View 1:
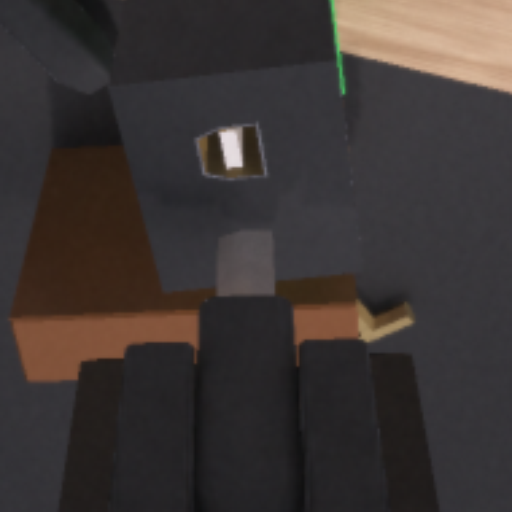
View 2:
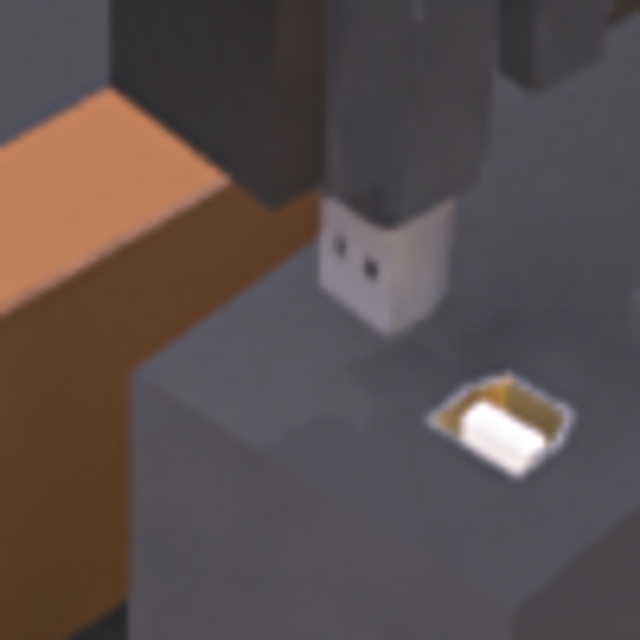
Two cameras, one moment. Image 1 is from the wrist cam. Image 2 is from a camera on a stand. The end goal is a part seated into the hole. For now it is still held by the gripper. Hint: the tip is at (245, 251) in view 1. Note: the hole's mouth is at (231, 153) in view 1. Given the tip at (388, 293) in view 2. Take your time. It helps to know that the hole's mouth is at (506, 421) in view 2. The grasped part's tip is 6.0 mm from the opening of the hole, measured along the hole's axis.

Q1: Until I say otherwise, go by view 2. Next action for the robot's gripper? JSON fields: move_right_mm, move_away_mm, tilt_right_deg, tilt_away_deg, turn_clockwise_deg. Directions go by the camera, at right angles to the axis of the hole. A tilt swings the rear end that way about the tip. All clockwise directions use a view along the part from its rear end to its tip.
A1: {"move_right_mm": 10.0, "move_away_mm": -7.0, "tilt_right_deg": 1, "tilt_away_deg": 1, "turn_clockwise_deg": -8}
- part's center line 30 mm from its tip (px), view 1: (248, 453)
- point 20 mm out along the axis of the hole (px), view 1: (227, 266)
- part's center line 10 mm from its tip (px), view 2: (393, 195)
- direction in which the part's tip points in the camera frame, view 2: [-0.04, 0.72, 0.69]
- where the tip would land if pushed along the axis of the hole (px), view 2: (384, 351)
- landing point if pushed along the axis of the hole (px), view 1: (245, 219)
